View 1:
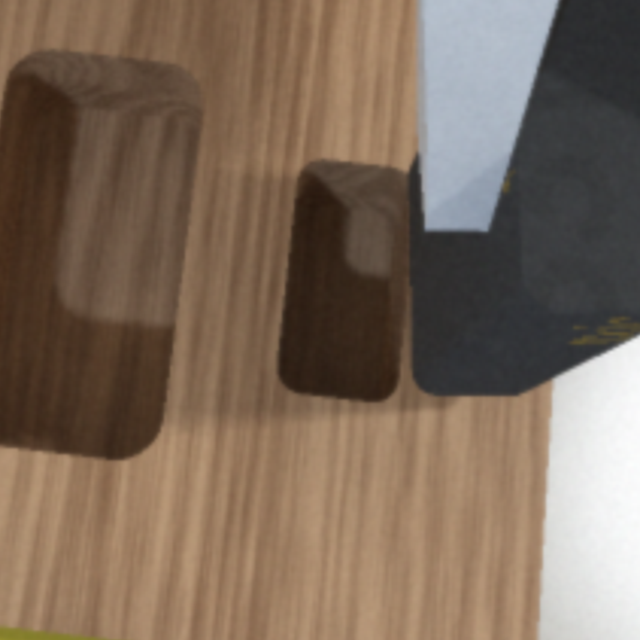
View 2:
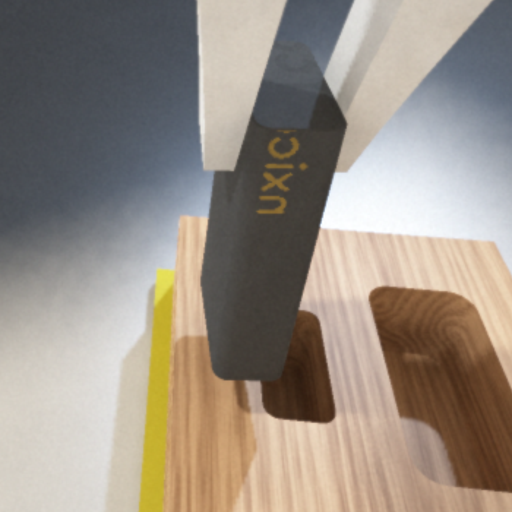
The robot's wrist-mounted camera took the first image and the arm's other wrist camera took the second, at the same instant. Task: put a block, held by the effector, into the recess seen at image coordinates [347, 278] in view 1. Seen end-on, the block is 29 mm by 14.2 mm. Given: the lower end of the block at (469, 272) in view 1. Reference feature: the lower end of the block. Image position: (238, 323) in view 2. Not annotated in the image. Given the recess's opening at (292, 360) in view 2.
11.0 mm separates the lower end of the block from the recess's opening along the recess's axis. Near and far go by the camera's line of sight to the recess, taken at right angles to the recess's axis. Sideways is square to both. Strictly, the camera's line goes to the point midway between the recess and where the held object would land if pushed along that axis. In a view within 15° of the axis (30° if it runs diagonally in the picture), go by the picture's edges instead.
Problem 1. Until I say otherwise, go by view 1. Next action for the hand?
Roll the block 6 degrees clockwise, as seen from its top. Move the block 13.5 mm to the left and 1.3 mm toward the top of the picture. Then slide it straight in.
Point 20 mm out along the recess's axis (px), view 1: (362, 245)
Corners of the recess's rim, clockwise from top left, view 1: (299, 156), (418, 169), (397, 405), (273, 391)
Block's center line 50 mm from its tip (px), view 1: (572, 160)
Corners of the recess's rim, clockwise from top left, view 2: (254, 305), (318, 311), (338, 425), (263, 417)
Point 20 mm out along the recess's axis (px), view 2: (309, 300)
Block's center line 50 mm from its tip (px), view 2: (273, 133)
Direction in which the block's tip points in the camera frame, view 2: [-0.02, 0.81, 0.58]
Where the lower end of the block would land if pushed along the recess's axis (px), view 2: (232, 355)
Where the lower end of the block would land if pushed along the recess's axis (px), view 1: (454, 288)
